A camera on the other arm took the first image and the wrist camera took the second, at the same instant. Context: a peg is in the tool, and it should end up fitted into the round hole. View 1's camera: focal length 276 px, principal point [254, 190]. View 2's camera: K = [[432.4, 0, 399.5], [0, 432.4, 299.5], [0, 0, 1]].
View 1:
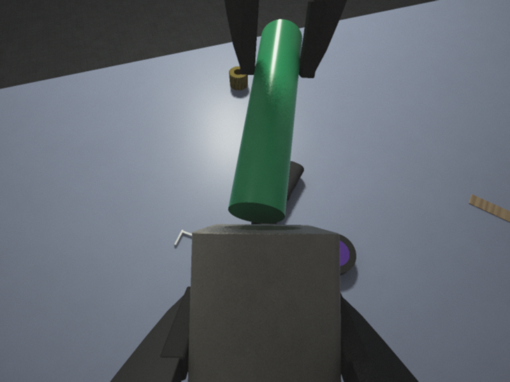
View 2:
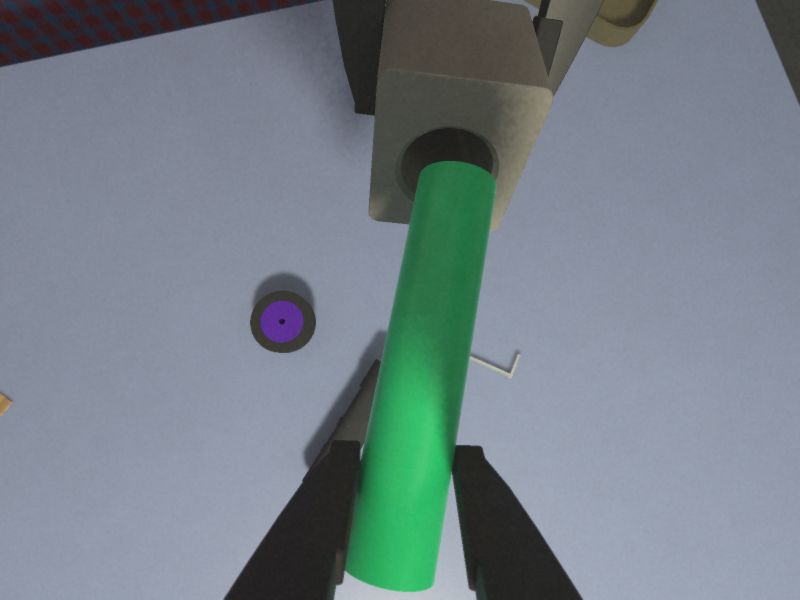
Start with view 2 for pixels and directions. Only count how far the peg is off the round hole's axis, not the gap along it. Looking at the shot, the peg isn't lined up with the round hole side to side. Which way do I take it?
Left

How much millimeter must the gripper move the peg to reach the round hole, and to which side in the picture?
3.4 mm to the left

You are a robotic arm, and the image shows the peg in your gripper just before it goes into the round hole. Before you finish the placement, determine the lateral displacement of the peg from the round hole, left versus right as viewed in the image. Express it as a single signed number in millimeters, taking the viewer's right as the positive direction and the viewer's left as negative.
+3.4 mm

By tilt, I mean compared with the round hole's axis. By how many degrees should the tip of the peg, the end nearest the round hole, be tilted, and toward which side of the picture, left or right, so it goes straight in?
11.8° to the left

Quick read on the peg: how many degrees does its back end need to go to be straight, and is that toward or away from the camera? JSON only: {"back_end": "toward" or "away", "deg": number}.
{"back_end": "toward", "deg": 18.5}

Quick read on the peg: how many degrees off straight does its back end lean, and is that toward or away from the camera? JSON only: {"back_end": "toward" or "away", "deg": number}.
{"back_end": "away", "deg": 18.5}
